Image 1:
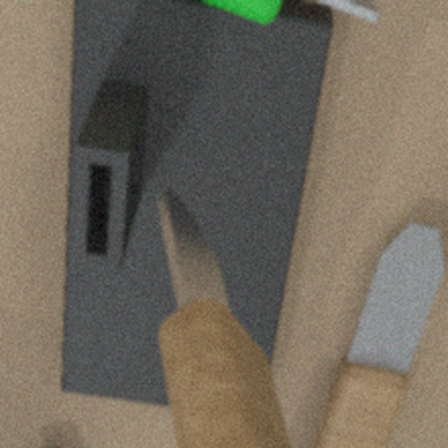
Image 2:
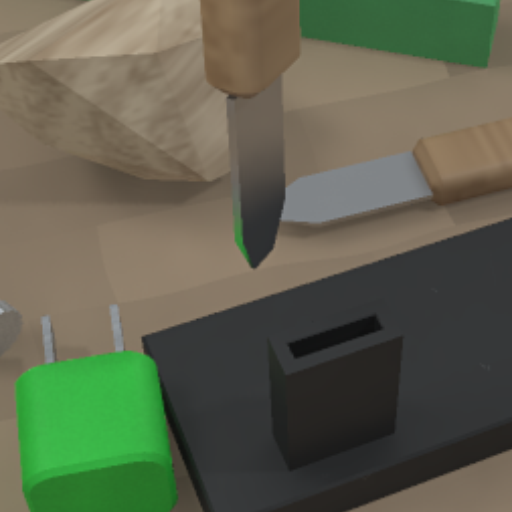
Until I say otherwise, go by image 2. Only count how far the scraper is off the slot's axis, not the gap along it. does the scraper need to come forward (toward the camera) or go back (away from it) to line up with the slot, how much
forward, 9.8 mm
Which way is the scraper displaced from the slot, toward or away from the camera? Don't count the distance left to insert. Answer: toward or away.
away
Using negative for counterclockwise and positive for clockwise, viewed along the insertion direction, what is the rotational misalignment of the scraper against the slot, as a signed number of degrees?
-40°
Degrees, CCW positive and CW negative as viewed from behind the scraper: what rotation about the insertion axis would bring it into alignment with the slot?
-40°
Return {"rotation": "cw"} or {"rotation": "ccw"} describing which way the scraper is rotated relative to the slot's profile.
{"rotation": "ccw"}
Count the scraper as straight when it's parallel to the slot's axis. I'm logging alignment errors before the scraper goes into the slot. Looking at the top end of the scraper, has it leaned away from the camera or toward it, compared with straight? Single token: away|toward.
away
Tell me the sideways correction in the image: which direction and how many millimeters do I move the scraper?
Right, 11.5 mm
